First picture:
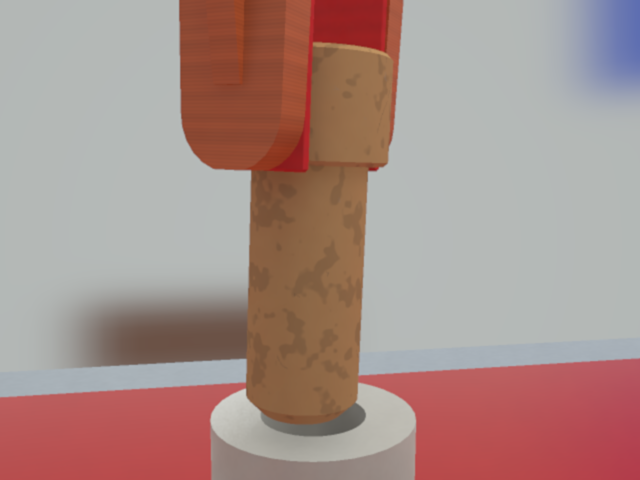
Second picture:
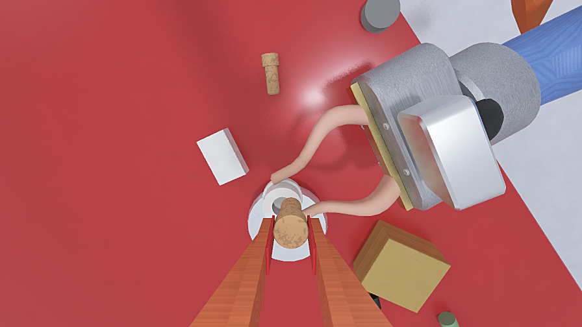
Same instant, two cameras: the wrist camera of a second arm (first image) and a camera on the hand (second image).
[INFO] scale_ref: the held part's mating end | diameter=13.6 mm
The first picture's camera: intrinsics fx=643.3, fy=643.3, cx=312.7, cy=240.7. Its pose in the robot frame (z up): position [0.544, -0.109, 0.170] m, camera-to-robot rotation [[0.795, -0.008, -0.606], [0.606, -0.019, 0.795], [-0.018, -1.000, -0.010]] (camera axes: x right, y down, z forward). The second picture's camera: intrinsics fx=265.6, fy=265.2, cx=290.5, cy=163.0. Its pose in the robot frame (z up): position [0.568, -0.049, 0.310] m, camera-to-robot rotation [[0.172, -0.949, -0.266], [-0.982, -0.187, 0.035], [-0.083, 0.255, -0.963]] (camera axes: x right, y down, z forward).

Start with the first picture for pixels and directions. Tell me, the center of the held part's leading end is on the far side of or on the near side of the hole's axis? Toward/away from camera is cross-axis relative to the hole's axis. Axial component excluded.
near side
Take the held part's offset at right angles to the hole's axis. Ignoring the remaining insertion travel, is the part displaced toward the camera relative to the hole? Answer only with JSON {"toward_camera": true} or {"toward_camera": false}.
{"toward_camera": true}
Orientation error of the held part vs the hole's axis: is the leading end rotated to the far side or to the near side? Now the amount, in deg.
near side, 0.3°
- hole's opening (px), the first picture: [313, 413]
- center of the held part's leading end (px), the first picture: [301, 407]
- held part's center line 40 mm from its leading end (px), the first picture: [313, 70]
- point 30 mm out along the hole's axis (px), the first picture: [313, 183]
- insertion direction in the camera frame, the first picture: [0.00, 0.99, 0.14]
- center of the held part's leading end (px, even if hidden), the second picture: [291, 206]
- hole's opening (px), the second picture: [282, 206]
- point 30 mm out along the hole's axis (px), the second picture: [281, 225]
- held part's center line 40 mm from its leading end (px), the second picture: [291, 231]
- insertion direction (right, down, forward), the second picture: [-0.02, -0.18, 0.98]
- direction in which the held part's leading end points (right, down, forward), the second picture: [0.00, -0.15, 0.99]
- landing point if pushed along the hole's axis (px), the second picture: [290, 204]
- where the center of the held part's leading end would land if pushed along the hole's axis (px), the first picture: [301, 432]
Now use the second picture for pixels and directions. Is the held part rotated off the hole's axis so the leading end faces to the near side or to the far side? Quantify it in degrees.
far side, 1.7°
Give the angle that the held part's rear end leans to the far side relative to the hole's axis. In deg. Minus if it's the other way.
-1.7
